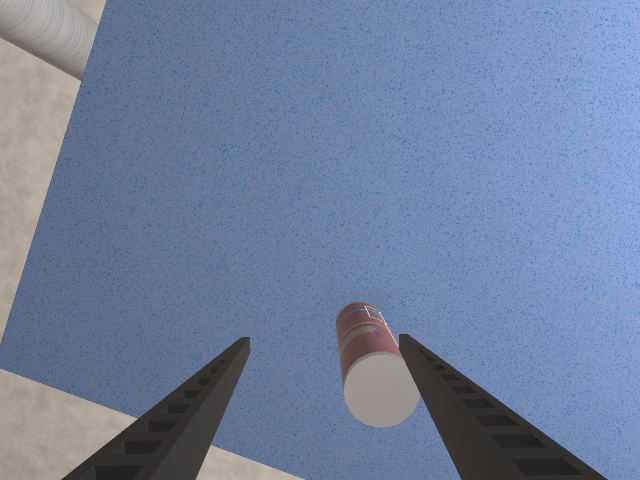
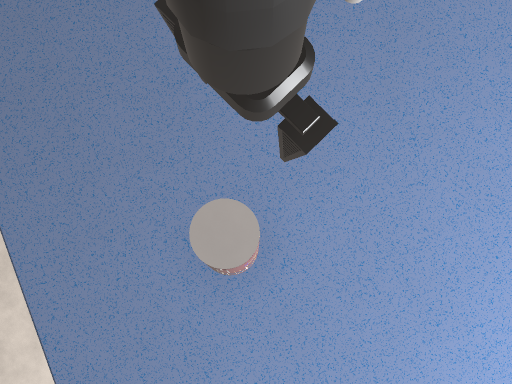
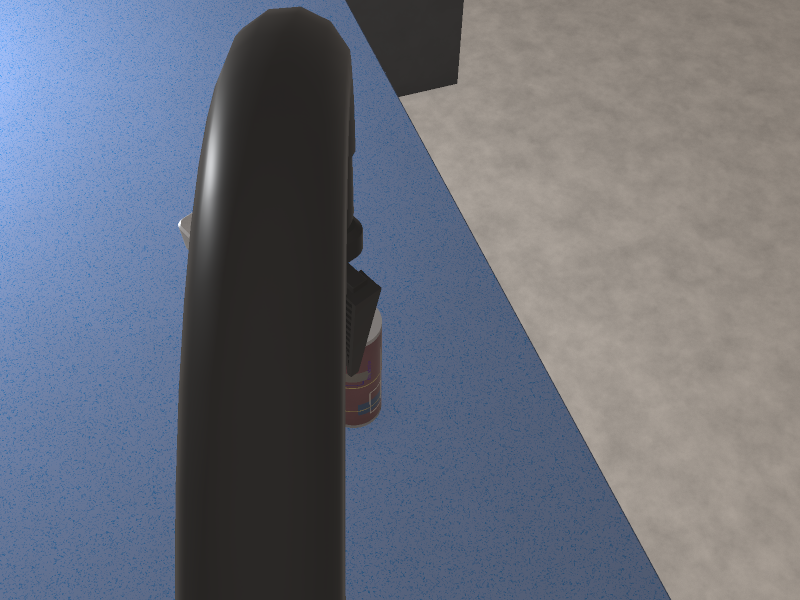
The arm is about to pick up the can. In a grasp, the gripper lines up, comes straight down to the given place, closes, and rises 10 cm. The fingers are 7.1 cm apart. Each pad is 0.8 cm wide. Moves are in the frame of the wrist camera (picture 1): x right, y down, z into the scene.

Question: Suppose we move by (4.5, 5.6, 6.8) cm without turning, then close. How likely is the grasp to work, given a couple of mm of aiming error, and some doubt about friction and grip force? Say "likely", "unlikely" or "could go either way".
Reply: unlikely

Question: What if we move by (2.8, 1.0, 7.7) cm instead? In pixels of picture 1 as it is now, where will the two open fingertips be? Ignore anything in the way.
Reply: (312, 325) and (412, 323)

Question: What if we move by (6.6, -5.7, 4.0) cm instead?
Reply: (373, 227) and (492, 225)
